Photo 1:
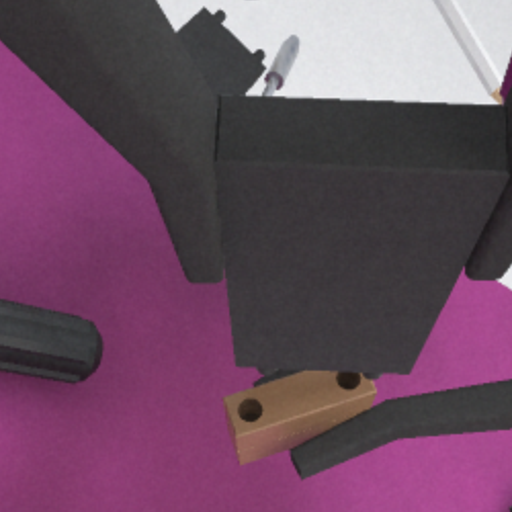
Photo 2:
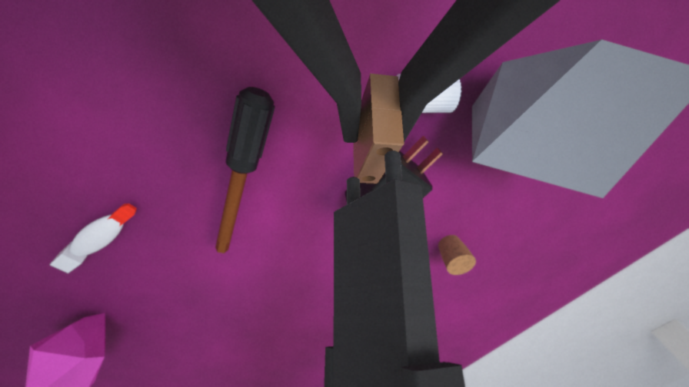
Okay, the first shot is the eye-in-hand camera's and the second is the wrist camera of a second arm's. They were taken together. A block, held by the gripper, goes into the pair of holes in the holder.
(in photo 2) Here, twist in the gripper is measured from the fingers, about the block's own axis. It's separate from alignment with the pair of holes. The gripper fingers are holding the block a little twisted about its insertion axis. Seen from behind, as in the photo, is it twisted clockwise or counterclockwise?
Clockwise
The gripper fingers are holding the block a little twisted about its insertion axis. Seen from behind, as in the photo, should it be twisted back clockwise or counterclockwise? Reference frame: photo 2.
Counterclockwise
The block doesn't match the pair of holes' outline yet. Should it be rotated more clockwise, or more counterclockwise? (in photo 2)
It should be rotated more counterclockwise.
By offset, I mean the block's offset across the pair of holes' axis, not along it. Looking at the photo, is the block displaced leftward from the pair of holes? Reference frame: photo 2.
Yes
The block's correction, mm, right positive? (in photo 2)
1.5 mm
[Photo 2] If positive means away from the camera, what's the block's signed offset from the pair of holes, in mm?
-5.5 mm
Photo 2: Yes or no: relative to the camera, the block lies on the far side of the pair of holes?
No
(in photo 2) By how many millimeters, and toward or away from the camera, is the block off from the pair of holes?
5.5 mm toward the camera.
